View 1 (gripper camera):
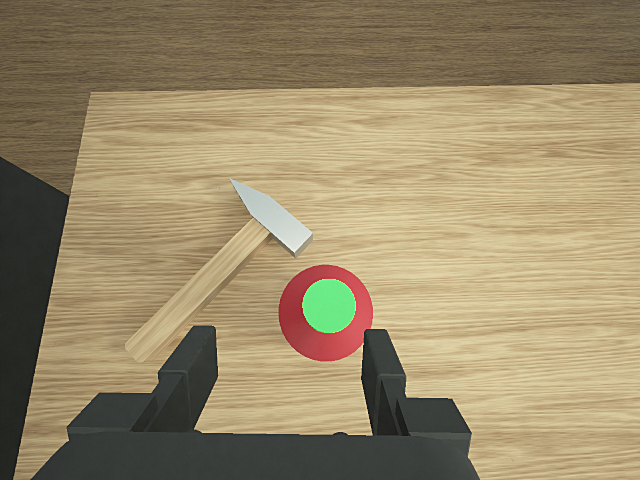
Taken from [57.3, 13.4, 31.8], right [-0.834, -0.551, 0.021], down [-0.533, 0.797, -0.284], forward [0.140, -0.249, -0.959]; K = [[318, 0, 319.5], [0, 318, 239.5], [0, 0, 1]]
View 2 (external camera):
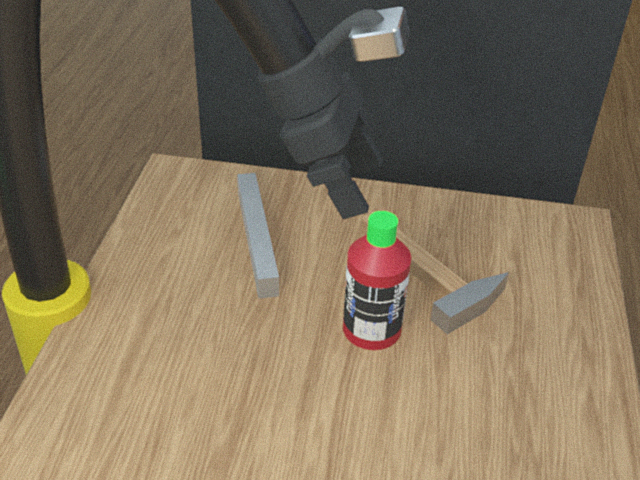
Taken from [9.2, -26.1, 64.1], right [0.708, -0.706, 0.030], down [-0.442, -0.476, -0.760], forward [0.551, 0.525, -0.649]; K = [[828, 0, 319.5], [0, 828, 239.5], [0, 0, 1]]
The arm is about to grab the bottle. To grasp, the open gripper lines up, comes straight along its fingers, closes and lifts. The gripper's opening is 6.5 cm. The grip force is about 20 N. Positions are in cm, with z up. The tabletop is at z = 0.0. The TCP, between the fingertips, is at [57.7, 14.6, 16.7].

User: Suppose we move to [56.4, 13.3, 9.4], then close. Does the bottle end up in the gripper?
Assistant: Yes

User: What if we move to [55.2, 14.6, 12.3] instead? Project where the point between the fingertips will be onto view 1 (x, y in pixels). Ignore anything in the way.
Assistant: [332, 375]

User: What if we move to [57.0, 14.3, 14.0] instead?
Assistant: [308, 352]

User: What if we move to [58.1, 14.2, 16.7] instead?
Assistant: [289, 341]

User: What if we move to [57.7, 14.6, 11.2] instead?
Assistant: [296, 348]
